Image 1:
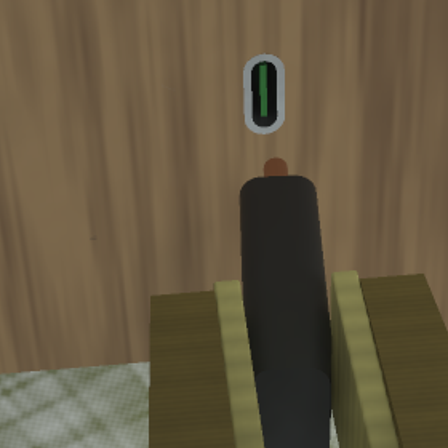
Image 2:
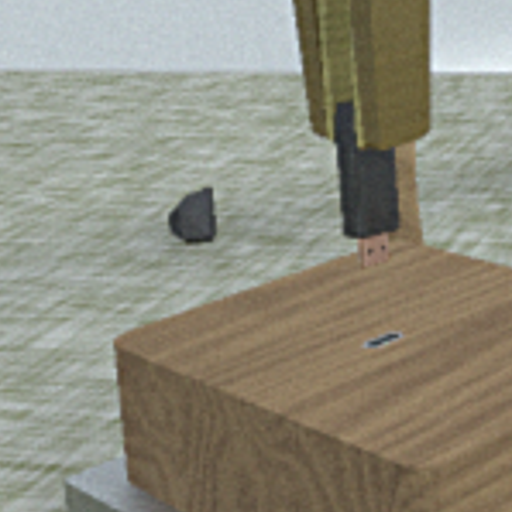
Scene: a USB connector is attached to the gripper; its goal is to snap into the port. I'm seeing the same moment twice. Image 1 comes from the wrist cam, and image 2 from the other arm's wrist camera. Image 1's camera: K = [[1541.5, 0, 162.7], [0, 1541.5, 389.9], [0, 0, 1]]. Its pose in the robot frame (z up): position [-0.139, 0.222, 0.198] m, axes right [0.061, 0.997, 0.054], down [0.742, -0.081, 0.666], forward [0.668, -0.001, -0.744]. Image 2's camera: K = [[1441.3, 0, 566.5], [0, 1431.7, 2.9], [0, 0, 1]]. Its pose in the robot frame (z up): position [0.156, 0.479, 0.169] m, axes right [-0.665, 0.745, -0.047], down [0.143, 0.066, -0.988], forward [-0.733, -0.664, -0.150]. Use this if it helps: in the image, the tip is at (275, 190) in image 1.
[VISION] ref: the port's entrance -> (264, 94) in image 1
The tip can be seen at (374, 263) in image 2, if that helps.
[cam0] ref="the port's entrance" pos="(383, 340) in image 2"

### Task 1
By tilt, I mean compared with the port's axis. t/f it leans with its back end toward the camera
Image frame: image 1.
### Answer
true

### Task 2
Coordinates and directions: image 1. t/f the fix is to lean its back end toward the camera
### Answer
false

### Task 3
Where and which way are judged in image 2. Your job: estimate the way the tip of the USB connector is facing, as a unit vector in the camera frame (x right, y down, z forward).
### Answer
[0.07, 1.00, 0.06]

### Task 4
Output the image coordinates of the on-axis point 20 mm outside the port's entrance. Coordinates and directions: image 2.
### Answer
(377, 256)

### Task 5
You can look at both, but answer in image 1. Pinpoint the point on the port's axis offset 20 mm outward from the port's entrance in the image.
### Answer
(283, 194)

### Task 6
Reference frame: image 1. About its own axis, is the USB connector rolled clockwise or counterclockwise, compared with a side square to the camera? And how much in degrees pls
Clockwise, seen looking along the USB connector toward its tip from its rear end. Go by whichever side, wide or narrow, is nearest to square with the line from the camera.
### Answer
Clockwise, 2 degrees

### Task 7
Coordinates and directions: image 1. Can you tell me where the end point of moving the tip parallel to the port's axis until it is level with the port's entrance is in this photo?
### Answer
(258, 99)

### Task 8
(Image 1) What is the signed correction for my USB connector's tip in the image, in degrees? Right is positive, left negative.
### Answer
-4°

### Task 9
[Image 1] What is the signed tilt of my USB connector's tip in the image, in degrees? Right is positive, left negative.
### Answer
4°

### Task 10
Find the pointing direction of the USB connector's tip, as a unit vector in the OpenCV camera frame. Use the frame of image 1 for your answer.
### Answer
[0.02, -0.63, 0.78]

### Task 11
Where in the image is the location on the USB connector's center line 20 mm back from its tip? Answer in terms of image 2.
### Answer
(367, 176)

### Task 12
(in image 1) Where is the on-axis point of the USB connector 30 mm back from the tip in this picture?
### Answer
(287, 366)

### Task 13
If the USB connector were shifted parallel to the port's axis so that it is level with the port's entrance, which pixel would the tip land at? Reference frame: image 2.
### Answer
(379, 340)
